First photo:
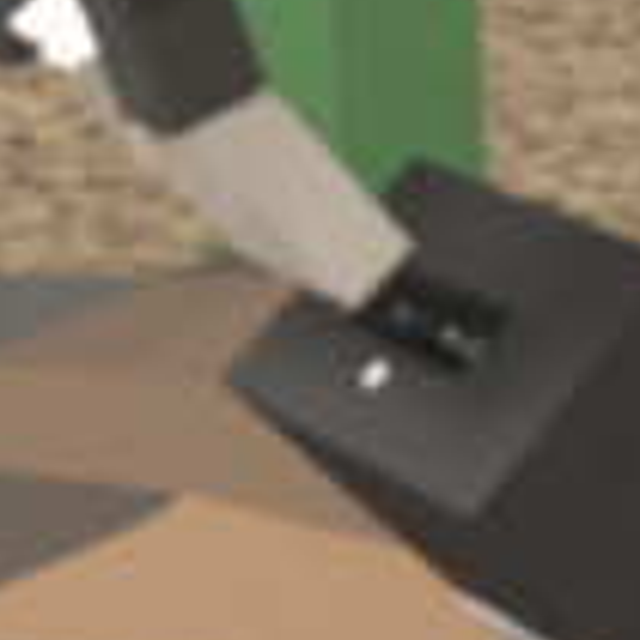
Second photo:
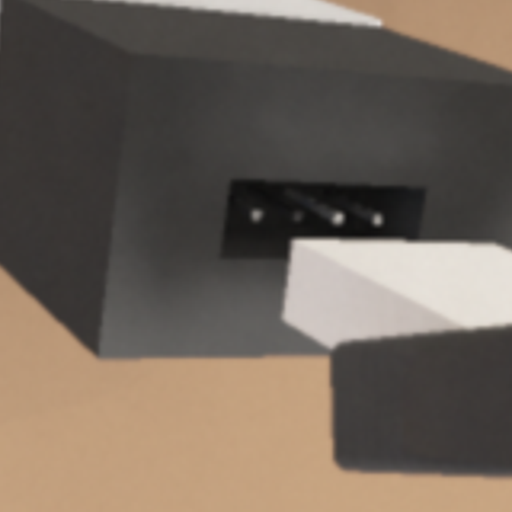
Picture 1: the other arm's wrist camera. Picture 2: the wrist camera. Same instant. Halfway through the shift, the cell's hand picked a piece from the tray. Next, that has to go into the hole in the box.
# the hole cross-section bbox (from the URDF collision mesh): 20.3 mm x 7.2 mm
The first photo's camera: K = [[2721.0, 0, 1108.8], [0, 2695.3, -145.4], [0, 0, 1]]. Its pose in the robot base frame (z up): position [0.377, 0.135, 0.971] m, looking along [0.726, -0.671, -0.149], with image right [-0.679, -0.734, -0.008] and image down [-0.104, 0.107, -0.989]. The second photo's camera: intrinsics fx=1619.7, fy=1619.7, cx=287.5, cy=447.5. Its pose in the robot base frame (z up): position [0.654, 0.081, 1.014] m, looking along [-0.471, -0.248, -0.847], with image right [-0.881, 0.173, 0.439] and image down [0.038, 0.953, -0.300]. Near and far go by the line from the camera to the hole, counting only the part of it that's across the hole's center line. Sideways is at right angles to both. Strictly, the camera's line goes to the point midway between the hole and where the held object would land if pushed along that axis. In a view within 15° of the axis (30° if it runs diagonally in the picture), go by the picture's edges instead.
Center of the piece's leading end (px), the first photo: x=326, y=251
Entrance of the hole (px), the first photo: x=427, y=318
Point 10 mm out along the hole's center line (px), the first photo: x=354, y=247
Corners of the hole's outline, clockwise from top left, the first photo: x=397, y=261, x=516, y=312, x=459, y=380, x=342, y=324
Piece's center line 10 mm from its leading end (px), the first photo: x=252, y=172
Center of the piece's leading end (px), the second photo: x=389, y=280
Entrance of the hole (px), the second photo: x=326, y=222
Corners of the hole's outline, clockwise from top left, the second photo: x=230, y=178, x=427, y=187, x=414, y=262, x=219, y=258
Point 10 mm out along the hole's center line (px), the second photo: x=380, y=253
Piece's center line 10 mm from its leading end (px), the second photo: x=453, y=312
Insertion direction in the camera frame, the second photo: [-0.45, -0.38, 0.81]
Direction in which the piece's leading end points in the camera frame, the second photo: [-0.46, -0.34, 0.82]
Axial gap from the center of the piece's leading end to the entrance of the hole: 11.8 mm
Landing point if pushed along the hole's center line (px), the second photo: x=324, y=241
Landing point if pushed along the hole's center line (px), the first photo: x=414, y=335
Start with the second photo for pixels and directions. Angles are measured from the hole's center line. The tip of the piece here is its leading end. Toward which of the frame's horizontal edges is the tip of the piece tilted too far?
Toward the bottom edge
